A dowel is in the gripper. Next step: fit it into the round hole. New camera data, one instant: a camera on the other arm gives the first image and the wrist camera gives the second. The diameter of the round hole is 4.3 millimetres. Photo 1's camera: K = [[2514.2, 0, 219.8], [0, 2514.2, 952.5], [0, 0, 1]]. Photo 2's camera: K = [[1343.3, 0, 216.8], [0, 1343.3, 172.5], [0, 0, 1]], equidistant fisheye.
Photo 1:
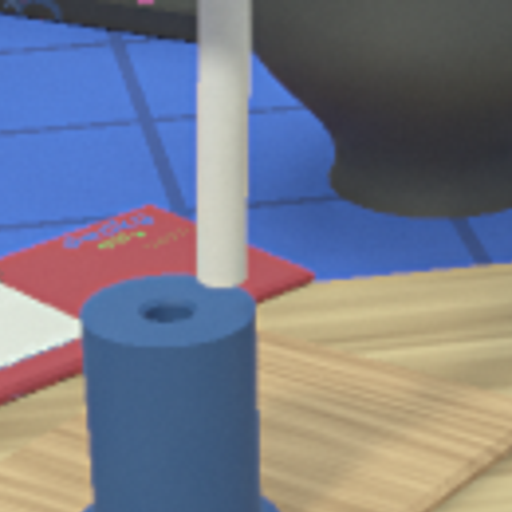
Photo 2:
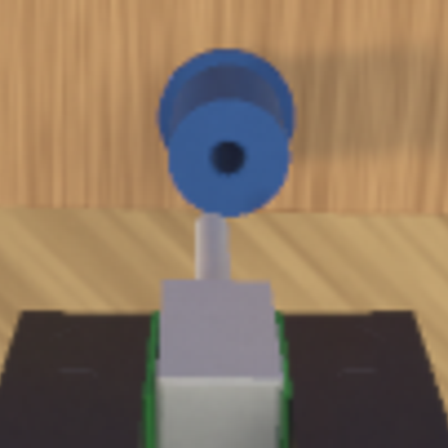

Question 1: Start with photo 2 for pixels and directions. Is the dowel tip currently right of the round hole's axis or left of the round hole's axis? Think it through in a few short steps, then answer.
Tip at (211, 228), round hole at (228, 158)
Gap along the axis ≈ 5.4 mm
Pushed straight in, it lands at (211, 214)
Its miss has a component of 18.9 px left
Scale that way ≈ 7.87 px/mm
Offset = 18.9 / 7.87 = 2.4 mm
Final answer: left
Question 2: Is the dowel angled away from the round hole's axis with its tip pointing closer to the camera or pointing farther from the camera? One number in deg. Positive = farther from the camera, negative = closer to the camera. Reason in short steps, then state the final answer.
If it were straight, the dowel would be seen about 19° from end-on
It's seen about 21° from end-on
Its tail end leans 21 - 19 = 2° farther from the camera, so its tip points closer to the camera
Final answer: -2
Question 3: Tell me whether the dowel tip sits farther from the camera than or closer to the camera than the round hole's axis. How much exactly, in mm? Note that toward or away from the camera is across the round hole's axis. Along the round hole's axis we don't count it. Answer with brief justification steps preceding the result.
Photo 2: tip at (211, 228), round hole at (228, 158)
Photo 1: tip at (221, 277), round hole at (167, 309)
Let g be the gap along the axis, d the offset away from photo 2's camera, and s the offset to the right in photo 2
s ≈ -2.4 mm
In photo 2 it looks 8.5 mm out along the axis: 0.27 g + 0.96 d + 0.02 s = 8.5
In photo 1 it looks 2.4 mm out along the axis: 0.92 g - 0.23 d + 0.33 s = 2.4
Solving: g = 5.3 mm, d = 7.4 mm
Final answer: 7.4 mm farther
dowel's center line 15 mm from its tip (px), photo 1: (223, 100)
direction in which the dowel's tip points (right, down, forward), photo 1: [-0.01, 0.78, 0.63]
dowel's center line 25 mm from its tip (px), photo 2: (214, 313)
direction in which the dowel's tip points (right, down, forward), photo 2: [-0.02, -0.33, 0.94]
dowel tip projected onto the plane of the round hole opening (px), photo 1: (223, 337)
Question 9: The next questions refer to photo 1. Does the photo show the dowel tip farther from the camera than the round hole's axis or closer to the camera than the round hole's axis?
closer
